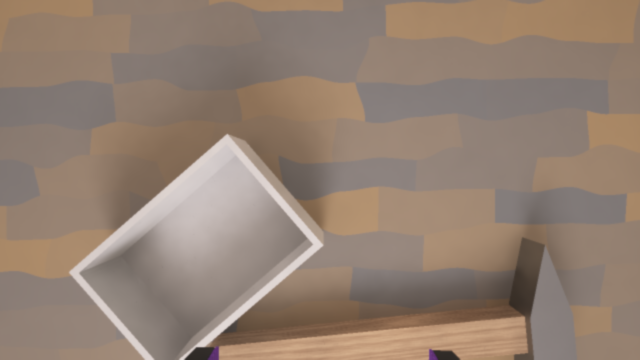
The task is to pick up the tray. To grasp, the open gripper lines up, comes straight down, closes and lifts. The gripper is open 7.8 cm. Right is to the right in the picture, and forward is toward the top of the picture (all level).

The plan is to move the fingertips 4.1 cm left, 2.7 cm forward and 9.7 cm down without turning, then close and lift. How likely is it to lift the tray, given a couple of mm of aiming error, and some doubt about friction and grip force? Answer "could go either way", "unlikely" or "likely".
could go either way

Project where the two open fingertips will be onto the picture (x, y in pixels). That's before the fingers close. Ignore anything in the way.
(198, 235) and (320, 237)

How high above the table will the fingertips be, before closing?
2.1 cm
